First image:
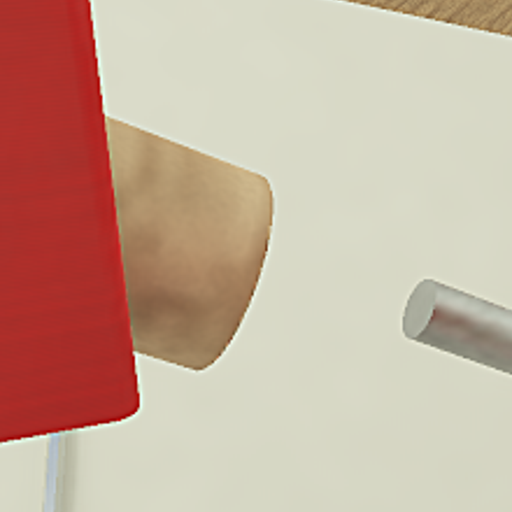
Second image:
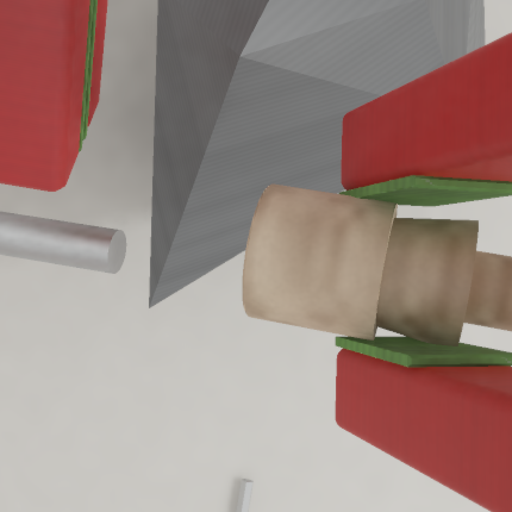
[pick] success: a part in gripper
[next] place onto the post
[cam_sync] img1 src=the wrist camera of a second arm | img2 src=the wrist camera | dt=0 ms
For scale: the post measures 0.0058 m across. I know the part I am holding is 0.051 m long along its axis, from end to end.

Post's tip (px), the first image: (418, 308)
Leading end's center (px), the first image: (230, 273)
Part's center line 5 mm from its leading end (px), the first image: (174, 254)
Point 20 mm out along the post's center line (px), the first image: (218, 235)
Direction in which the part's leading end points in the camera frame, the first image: [0.86, 0.30, 0.42]
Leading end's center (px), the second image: (260, 250)
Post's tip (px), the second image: (117, 251)
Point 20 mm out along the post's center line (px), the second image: (265, 275)
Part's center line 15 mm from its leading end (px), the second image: (377, 270)
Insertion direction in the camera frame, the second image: [-0.97, -0.15, 0.22]
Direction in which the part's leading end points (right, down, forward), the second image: [-0.97, -0.17, 0.20]
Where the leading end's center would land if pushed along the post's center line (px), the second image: (125, 229)
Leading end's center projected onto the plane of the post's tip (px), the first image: (418, 339)
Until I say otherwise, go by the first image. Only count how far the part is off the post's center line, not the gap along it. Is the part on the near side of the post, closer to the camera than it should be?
Yes
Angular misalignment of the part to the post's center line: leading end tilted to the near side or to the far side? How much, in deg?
Near side, 1.4°
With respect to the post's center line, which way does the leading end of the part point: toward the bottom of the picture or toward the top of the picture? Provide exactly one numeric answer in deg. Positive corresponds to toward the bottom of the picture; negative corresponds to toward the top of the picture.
-0.5
